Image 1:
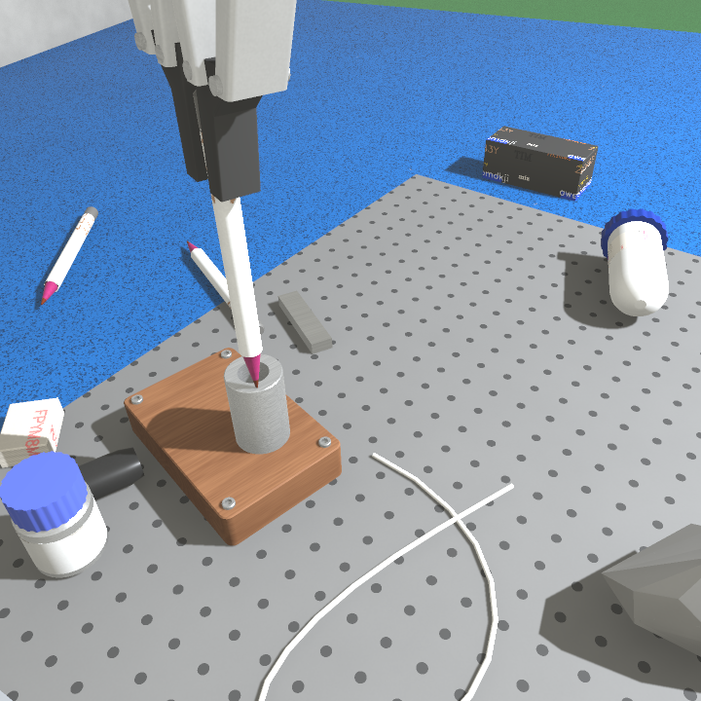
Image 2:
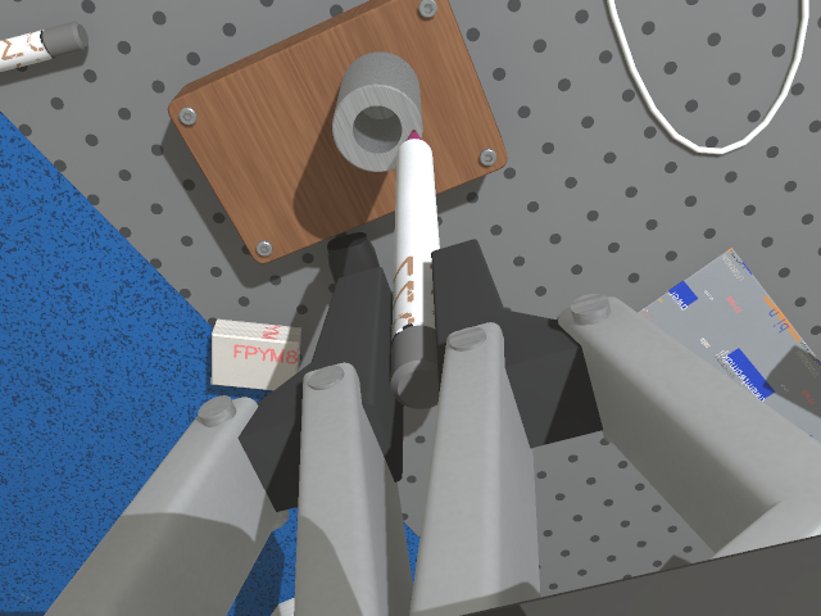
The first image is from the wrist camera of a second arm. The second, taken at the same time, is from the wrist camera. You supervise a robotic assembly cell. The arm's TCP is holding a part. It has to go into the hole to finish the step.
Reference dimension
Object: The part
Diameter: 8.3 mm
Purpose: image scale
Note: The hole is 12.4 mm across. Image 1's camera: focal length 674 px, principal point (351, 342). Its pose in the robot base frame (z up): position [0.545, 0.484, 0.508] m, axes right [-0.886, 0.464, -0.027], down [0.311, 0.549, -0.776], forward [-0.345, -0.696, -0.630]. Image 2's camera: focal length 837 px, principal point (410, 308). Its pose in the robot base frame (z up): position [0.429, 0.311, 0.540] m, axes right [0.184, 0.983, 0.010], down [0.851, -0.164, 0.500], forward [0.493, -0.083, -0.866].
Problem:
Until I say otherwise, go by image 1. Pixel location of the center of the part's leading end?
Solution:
(256, 387)
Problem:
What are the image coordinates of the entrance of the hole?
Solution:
(253, 372)
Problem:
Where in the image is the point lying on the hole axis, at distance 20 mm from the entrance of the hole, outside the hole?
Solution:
(246, 331)
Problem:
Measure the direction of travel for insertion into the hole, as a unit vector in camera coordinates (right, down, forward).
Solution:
[0.03, 0.78, 0.63]
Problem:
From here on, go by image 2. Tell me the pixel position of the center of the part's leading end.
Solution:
(413, 131)
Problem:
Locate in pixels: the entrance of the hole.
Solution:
(377, 129)
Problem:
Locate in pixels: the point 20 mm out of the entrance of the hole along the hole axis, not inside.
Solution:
(375, 157)
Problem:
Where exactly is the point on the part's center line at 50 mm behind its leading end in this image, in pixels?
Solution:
(416, 211)
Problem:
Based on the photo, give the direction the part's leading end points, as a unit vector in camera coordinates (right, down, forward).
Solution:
[0.00, -0.50, 0.86]
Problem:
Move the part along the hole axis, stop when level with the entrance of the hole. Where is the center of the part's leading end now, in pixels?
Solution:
(413, 130)
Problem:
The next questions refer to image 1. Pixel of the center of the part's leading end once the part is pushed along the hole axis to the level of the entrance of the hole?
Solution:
(256, 387)
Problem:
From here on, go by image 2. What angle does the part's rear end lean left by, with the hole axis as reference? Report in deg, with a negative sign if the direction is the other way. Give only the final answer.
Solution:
0
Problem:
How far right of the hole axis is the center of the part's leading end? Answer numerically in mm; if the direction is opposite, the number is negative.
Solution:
9
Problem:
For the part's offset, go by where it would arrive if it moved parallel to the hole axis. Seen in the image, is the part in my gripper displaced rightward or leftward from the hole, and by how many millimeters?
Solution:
Rightward, 9 mm
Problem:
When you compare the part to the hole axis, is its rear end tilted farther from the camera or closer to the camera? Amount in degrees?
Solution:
0°
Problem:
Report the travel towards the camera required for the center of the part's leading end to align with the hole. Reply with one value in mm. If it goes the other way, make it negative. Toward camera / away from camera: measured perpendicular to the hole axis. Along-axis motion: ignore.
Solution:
0
